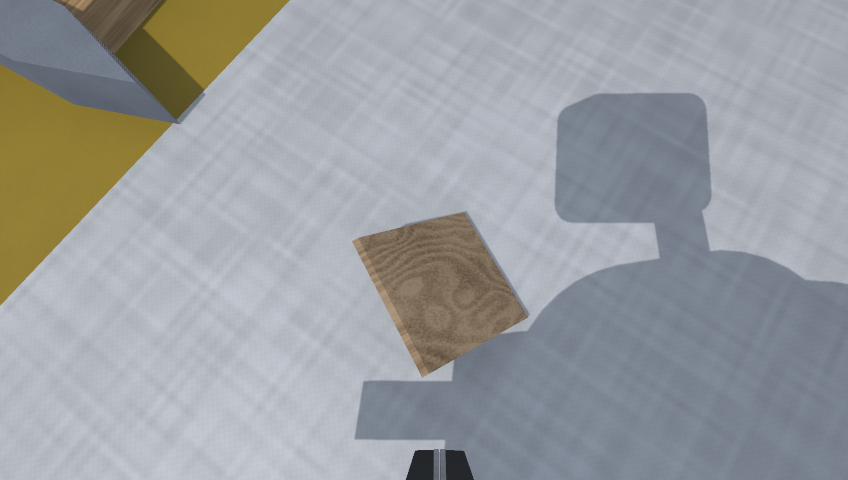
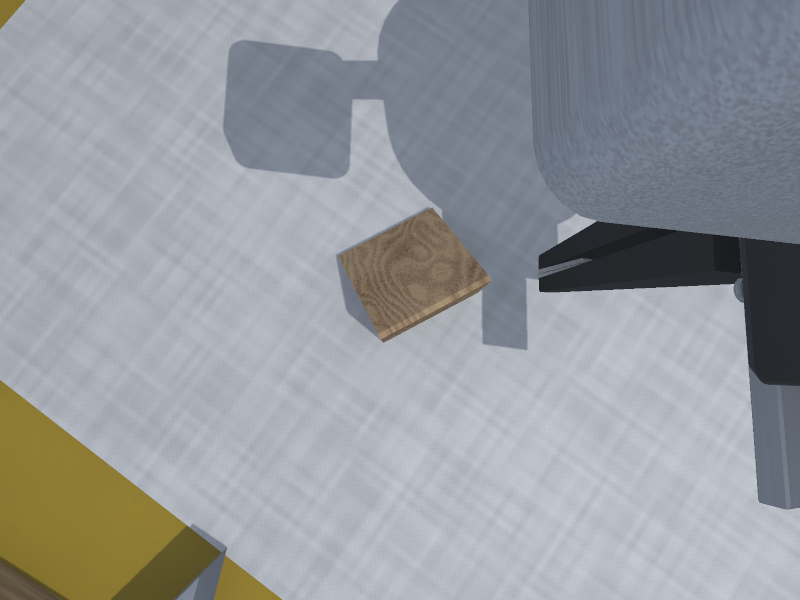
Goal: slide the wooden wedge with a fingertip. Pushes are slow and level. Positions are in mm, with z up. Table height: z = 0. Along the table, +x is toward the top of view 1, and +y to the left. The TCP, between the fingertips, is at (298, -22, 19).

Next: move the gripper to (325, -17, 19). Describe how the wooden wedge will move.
It slides, and turns clockwise by about 5° (seen from above).
